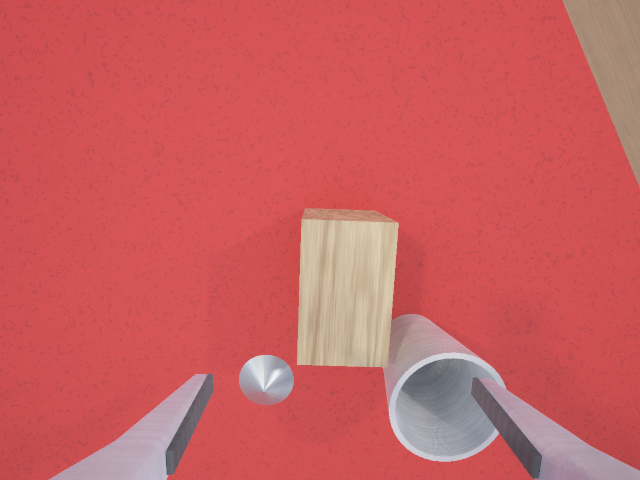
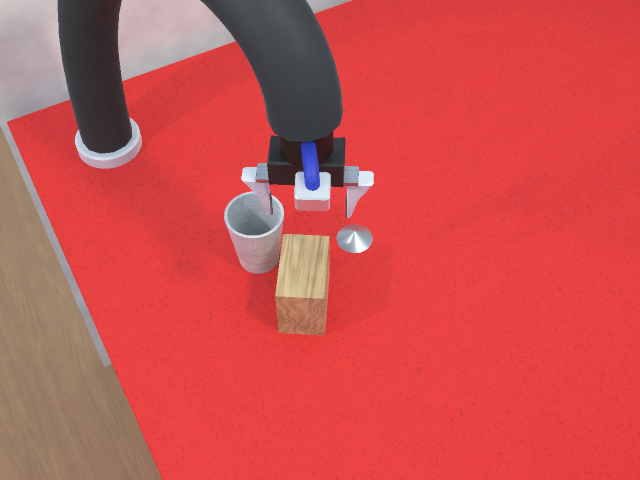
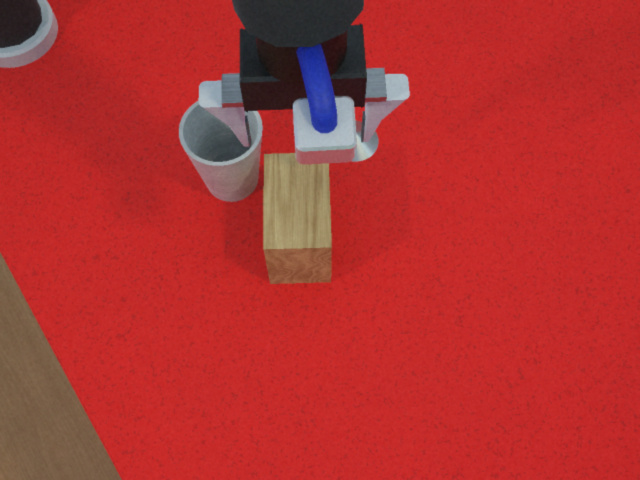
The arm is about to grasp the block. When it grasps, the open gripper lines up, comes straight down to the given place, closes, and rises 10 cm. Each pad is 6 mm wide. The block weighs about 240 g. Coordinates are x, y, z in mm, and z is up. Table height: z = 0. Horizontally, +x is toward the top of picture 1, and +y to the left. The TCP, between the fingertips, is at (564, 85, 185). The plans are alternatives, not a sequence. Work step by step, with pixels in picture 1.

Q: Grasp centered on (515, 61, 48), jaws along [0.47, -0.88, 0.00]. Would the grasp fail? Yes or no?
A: Open fingertips: (313, 363) and (411, 313)
Their height above the table: 48 mm
Way in: clear.
The fingers overlap it by 33 mm from their tips.
They meet a corner or a slope.
That's too steep for friction to hold.
Answer: Yes

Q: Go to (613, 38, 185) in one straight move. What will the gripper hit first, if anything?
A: Path of the gripper's tip: (343, 383) to (514, 218)
Height above the table: 185 mm to 185 mm
Nothing is in the way.
Answer: Nothing

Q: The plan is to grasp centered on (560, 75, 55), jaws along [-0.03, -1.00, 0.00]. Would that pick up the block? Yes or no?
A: Open fingertips: (283, 276) and (401, 279)
Their height above the table: 55 mm
Way in: clear.
The fingers overlap it by 25 mm from their tips.
Width at the pads: 55 mm
Once gripped, the pads press on it head-on.
Weight: about 240 g
Center of mass: (341, 277), 4 mm horizontally from the middle of where it's gripped
The pads can hold that.
Answer: Yes

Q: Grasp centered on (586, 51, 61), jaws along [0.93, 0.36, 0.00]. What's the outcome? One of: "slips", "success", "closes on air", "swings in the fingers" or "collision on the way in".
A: Open fingertips: (362, 182) and (403, 295)
Their height above the table: 61 mm
Way in: clear.
The fingers overlap it by 19 mm from their tips.
They meet a corner or a slope.
That's too steep for friction to hold.
Answer: slips

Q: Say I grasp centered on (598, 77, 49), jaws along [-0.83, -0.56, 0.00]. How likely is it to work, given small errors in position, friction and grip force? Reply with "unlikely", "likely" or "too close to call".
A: Open fingertips: (307, 168) and (371, 266)
Their height above the table: 49 mm
Way in: a finger hits the block at (384, 277).
Answer: unlikely
